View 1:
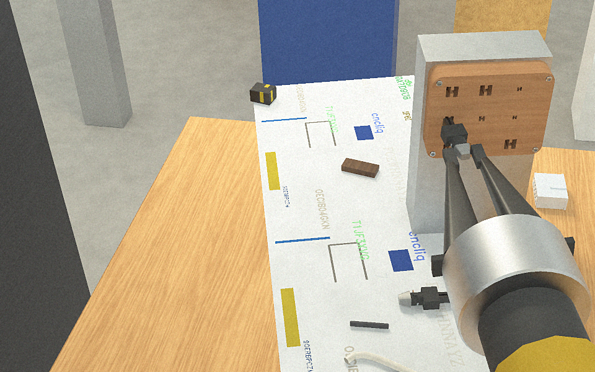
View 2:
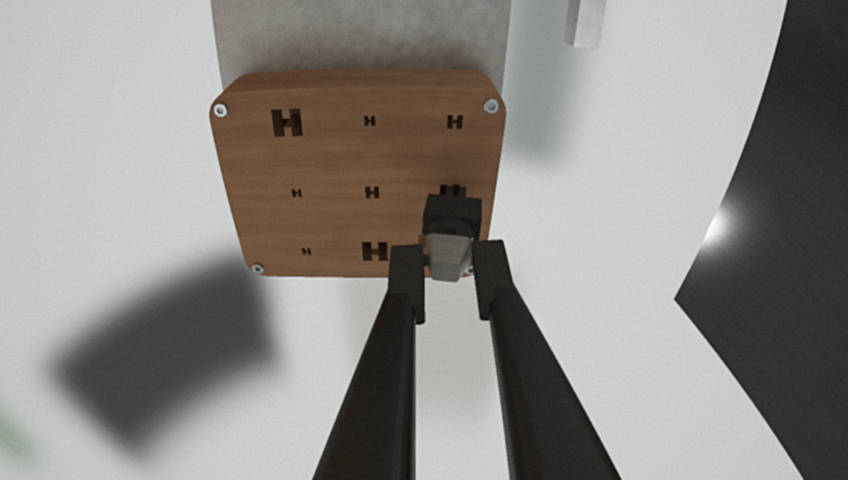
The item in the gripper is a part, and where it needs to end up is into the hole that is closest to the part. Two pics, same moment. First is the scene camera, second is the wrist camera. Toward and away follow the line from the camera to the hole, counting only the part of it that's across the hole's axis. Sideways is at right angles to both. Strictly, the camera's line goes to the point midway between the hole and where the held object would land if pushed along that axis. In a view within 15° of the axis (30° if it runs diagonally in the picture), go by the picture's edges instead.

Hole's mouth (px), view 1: (449, 120)
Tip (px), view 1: (446, 120)
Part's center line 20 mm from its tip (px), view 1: (454, 136)
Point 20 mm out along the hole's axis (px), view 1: (453, 133)
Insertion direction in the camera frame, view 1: [-0.02, -0.62, 0.78]
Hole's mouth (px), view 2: (449, 192)
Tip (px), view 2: (456, 194)
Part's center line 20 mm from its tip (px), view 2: (452, 222)
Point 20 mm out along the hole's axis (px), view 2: (454, 226)
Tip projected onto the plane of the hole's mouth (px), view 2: (455, 193)
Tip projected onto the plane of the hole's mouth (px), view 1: (446, 120)

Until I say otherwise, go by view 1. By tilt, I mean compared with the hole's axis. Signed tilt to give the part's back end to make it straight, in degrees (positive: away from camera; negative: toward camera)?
-9°

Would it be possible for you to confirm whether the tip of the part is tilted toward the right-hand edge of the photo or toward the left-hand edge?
It is tilted toward the left-hand edge.

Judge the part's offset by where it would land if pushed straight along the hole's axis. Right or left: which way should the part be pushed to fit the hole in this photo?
It should be pushed to the right.

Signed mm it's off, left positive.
2 mm

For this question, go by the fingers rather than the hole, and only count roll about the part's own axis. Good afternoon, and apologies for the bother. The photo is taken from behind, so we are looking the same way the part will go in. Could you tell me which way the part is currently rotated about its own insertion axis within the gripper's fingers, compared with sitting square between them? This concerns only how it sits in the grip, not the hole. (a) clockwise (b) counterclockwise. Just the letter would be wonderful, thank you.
a

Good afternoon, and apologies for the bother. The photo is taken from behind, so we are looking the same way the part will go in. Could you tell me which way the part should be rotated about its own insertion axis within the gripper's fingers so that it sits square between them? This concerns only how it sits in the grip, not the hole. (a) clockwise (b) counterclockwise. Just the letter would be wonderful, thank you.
b

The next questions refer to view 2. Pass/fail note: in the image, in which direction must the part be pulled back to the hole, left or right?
Left

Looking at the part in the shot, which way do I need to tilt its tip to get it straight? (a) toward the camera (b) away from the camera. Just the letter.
a

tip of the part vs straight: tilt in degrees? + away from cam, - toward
+8°
